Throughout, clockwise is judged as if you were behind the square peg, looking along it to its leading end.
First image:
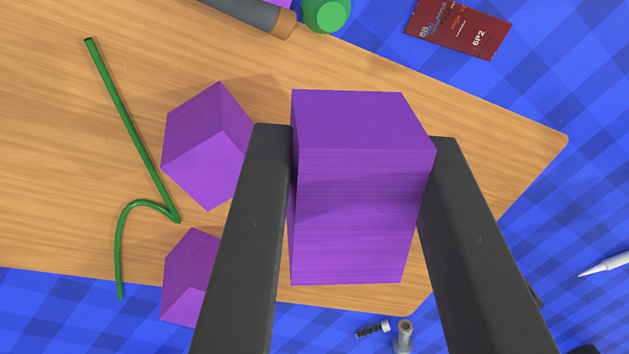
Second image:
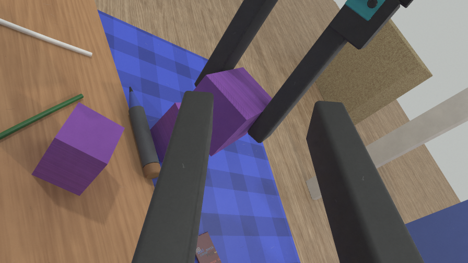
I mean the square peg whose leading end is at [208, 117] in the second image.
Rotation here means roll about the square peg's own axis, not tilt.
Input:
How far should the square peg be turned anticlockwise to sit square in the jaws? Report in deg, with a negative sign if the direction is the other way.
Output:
-7

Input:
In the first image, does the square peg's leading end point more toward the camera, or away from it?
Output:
Away
